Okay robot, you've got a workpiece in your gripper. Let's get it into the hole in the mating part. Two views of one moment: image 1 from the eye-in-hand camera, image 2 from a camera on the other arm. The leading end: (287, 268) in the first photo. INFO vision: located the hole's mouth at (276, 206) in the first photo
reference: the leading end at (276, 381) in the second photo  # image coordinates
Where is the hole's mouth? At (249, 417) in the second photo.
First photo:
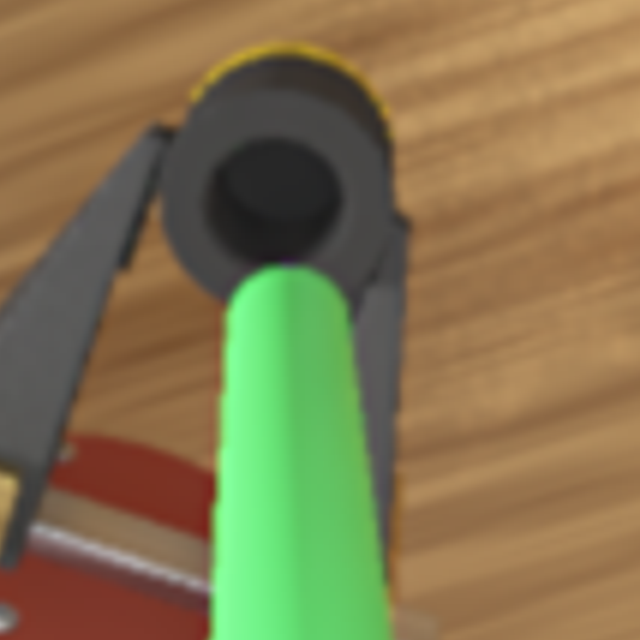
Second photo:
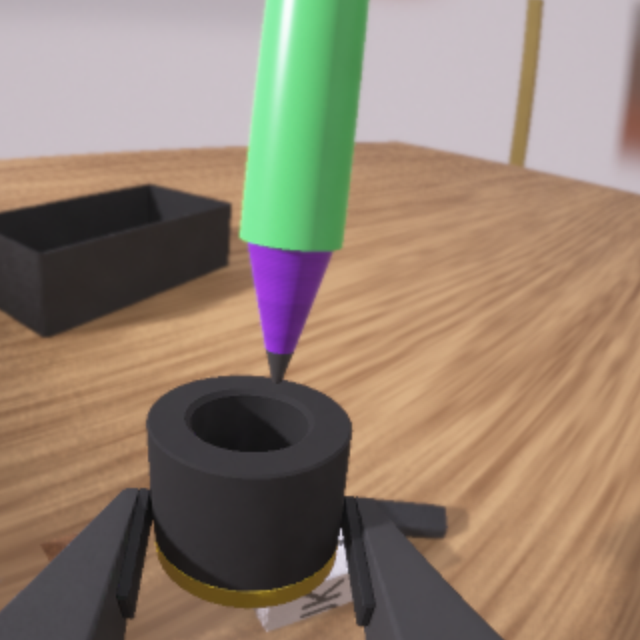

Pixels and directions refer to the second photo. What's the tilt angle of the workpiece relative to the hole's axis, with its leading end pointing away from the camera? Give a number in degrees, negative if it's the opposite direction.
-2.8

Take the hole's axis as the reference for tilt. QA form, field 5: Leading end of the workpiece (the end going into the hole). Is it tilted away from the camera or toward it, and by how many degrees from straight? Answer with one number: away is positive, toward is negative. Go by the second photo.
-2.8°

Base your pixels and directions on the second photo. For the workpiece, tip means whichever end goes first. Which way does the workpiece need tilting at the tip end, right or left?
Right

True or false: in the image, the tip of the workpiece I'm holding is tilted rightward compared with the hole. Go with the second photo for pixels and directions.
False

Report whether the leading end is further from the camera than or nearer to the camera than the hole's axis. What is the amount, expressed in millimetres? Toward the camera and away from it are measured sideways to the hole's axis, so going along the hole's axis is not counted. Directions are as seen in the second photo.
Nearer, 4 mm

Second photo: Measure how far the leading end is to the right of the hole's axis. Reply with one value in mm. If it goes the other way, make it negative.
4

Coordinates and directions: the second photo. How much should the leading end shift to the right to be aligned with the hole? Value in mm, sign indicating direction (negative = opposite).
-4

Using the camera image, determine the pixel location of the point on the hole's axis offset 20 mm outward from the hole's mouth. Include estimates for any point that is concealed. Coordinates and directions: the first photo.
(266, 259)

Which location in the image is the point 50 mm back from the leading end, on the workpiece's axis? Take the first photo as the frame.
(293, 436)

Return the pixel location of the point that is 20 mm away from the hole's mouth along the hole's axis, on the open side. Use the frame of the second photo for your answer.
(254, 290)

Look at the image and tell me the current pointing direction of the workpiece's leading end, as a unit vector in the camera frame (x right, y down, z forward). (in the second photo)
[-0.11, 0.99, 0.07]

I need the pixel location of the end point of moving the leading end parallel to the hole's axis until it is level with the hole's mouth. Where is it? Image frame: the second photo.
(273, 433)

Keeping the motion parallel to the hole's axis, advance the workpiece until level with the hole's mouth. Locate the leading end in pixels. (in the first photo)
(290, 246)

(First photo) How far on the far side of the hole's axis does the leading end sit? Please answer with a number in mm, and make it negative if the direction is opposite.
5

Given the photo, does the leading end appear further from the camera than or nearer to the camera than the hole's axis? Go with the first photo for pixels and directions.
Further

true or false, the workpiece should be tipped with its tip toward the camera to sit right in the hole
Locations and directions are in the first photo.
true

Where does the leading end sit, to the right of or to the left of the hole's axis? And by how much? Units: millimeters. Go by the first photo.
Right, 3 mm

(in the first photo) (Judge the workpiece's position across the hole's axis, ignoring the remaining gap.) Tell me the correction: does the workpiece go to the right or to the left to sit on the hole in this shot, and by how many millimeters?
To the left, 3 millimeters
